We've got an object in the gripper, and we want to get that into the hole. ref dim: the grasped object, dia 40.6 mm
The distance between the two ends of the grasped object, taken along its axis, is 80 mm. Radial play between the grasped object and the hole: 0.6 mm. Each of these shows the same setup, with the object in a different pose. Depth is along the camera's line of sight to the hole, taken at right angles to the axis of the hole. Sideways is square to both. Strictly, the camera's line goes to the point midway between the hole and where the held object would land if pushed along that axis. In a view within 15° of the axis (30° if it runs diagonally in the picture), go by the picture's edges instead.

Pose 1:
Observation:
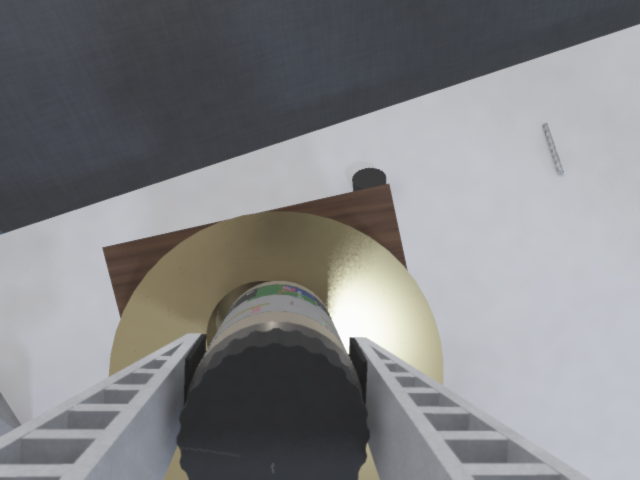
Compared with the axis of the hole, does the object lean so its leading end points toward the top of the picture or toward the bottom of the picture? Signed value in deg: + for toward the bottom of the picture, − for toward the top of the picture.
0
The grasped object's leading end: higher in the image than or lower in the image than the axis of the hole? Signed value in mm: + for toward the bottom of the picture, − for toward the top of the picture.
-1
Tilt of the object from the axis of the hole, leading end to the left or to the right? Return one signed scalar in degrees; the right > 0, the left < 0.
0
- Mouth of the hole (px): [263, 336]

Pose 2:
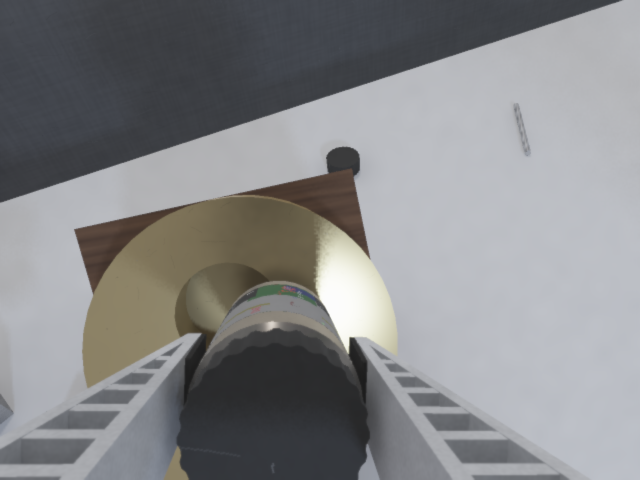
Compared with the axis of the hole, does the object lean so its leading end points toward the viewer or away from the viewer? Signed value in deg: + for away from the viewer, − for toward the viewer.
3
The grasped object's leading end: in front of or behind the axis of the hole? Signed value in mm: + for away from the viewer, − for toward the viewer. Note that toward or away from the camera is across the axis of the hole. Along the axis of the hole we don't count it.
1
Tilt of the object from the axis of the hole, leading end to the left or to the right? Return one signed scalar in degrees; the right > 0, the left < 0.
2
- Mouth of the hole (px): [228, 314]

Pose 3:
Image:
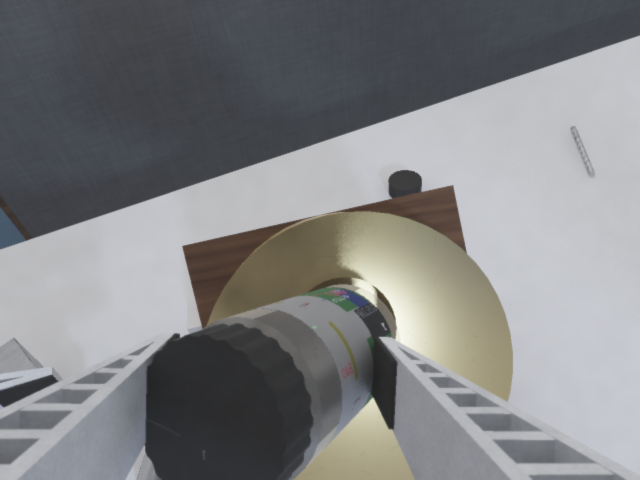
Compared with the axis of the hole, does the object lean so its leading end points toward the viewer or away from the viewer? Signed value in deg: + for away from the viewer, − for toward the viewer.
16
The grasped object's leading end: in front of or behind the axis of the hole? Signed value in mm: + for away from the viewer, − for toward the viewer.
0
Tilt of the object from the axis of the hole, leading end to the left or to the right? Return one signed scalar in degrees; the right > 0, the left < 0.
25
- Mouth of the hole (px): [344, 330]

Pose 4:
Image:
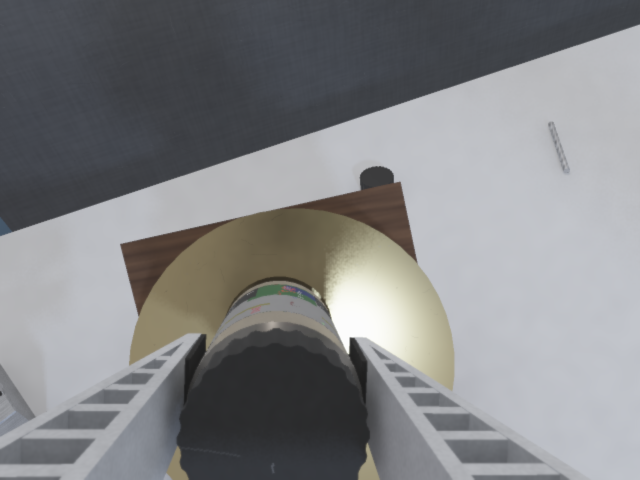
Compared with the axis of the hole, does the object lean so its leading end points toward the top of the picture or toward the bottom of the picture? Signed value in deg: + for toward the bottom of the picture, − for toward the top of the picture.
0
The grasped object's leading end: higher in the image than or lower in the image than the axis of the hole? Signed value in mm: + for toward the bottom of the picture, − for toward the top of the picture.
0
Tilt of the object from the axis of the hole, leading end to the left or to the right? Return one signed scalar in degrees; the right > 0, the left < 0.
0
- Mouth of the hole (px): [278, 330]

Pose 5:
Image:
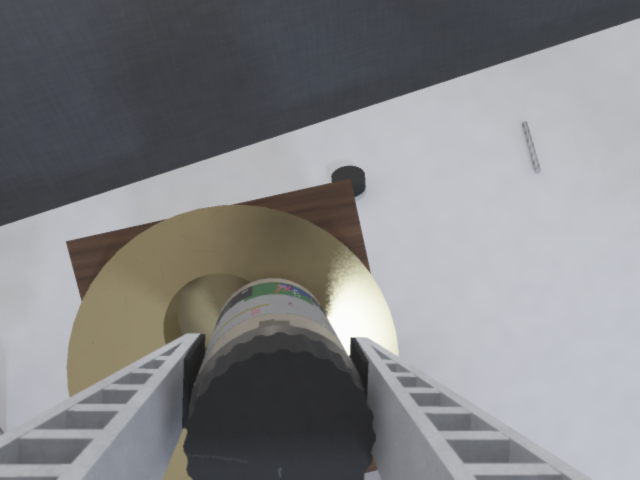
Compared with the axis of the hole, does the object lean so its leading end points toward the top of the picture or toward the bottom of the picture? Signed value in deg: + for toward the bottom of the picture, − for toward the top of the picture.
-2
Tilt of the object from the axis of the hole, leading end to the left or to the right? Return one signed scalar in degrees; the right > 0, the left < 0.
-3
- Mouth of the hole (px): [219, 328]

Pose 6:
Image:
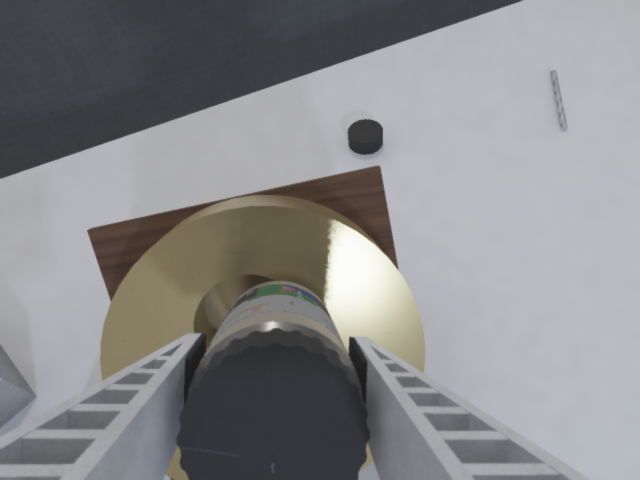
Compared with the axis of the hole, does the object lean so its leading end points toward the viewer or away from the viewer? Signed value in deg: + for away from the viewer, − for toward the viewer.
10
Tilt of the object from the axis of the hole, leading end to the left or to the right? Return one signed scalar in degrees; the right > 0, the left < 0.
1
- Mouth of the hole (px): [249, 327]

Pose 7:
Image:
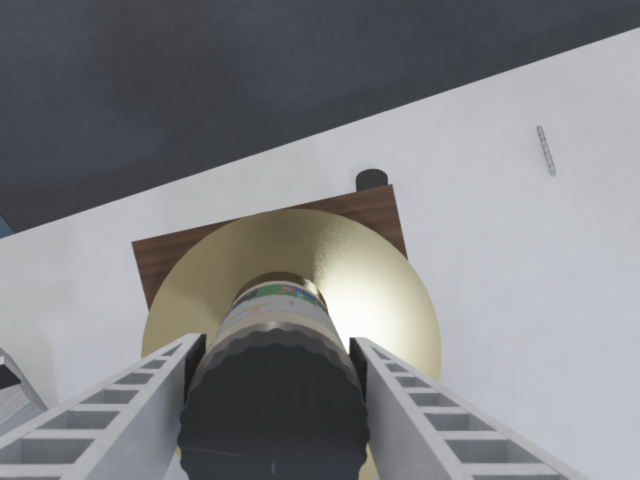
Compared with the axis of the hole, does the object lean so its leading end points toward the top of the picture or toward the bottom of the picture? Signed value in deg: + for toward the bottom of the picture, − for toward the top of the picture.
0
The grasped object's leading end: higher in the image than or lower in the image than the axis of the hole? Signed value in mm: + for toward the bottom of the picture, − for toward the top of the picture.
0
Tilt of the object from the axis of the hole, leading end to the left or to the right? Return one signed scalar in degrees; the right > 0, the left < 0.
0
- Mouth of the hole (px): [279, 321]

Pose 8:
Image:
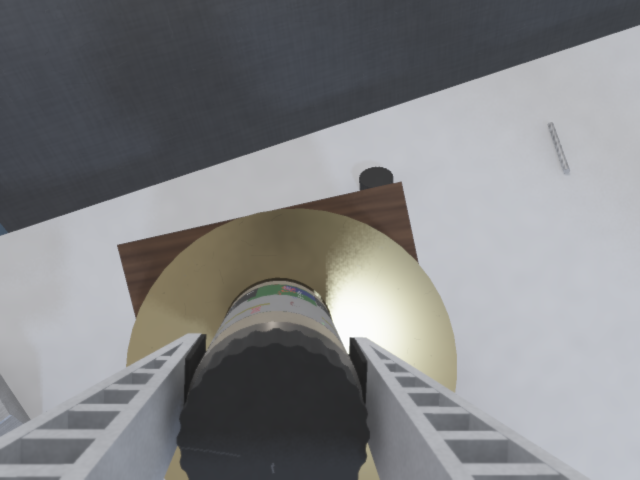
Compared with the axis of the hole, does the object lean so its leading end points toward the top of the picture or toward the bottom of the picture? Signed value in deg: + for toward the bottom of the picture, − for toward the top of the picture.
0
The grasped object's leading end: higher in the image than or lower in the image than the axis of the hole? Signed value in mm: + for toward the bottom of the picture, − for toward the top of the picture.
0
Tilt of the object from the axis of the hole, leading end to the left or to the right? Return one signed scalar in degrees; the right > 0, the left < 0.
0
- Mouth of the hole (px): [278, 332]
